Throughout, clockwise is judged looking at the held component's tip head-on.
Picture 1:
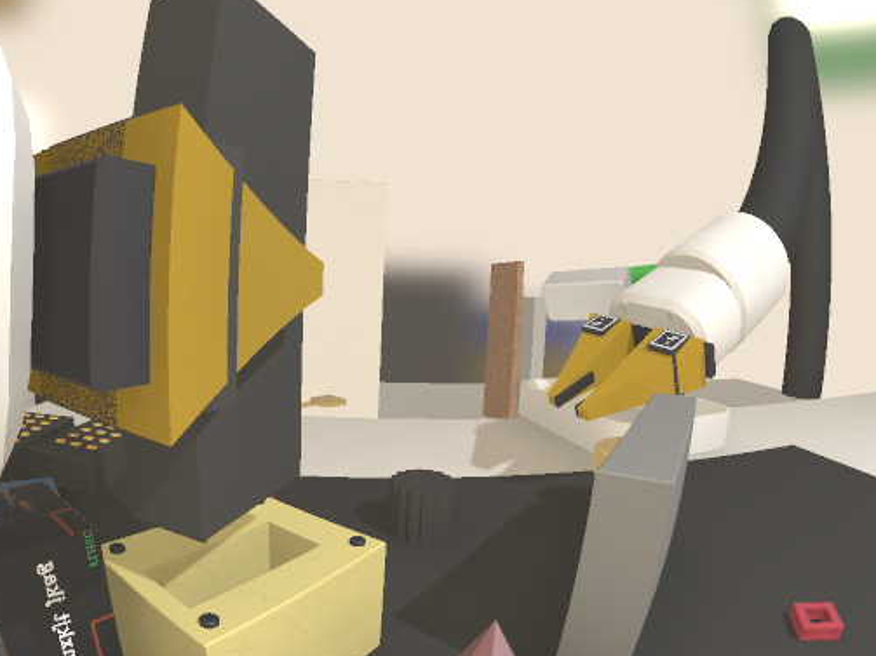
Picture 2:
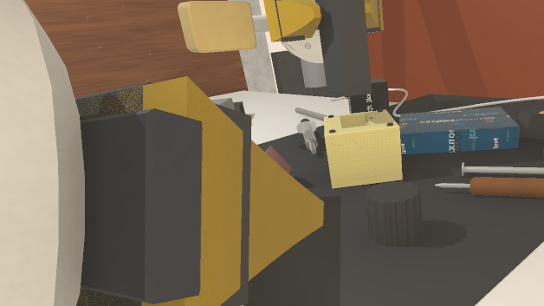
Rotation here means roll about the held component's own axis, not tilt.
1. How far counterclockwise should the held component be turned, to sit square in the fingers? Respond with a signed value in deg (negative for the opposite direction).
8

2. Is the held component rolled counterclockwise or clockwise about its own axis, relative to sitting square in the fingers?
clockwise
